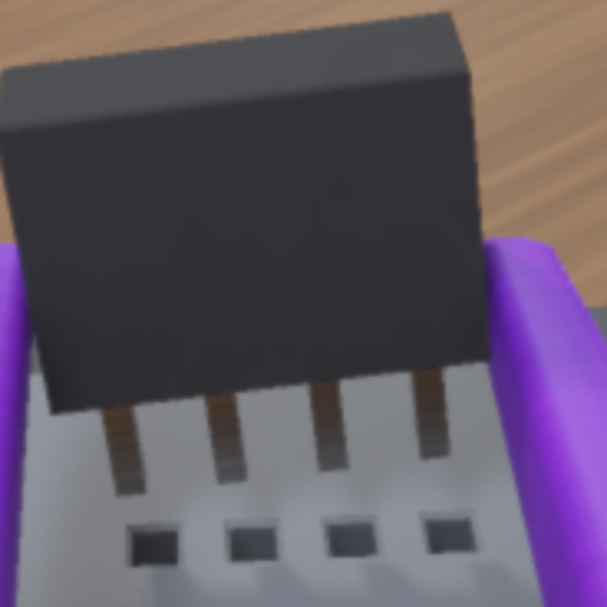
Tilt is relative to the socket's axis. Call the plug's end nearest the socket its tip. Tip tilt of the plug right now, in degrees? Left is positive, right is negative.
-6°
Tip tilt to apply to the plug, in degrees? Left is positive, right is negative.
+6°
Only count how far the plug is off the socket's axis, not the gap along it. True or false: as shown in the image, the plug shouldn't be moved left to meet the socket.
True
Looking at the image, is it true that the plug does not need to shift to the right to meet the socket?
No
